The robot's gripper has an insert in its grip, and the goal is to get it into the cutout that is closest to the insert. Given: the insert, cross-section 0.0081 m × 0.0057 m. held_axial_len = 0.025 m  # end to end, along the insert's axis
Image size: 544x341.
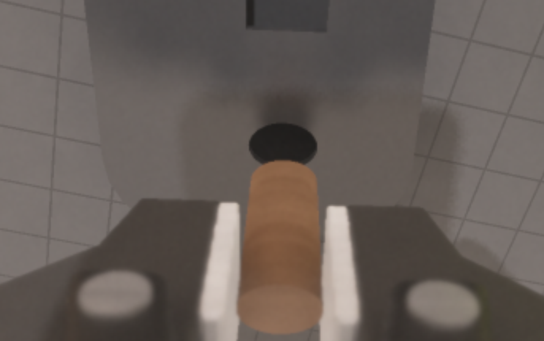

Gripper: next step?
It's lined up and straight, so push it straight in.

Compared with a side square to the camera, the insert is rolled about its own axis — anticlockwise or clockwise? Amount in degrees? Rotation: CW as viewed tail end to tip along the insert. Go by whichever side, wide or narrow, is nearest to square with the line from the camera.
0 degrees

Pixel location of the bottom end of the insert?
(283, 181)

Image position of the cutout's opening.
(283, 146)

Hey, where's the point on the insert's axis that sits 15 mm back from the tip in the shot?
(281, 248)

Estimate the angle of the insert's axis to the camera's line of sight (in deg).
28 degrees

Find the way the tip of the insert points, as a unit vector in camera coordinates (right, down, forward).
[-0.01, -0.51, 0.86]

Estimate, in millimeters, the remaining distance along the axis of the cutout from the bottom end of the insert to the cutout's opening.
9 mm

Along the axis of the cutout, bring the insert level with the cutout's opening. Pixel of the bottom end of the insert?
(284, 149)
